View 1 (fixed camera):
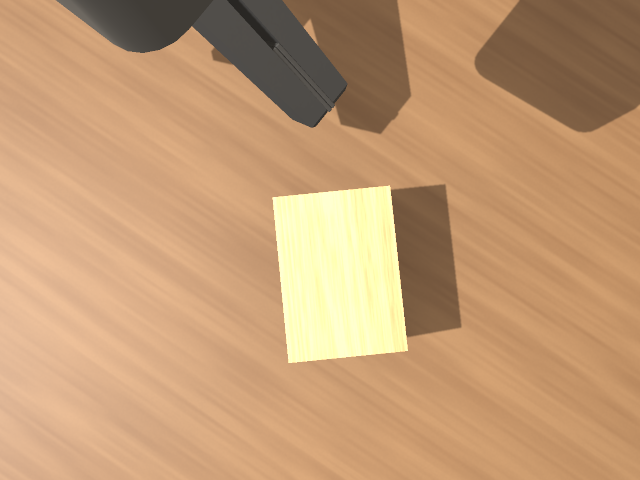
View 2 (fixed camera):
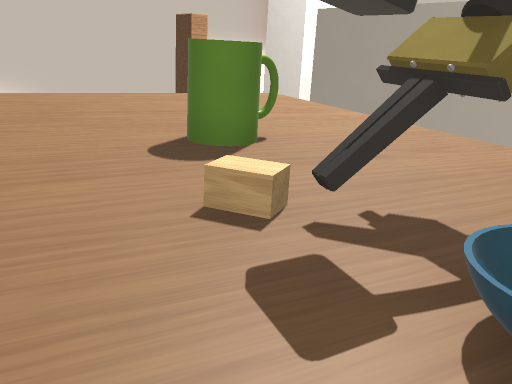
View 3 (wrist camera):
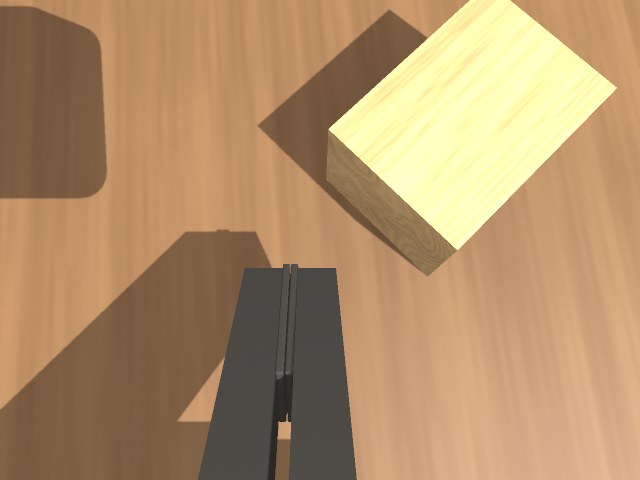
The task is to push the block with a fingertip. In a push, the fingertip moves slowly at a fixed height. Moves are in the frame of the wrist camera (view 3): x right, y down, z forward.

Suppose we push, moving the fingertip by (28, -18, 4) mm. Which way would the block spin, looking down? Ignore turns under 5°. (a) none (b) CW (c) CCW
c

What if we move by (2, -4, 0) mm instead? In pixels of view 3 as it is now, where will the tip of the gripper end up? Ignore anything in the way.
(303, 264)
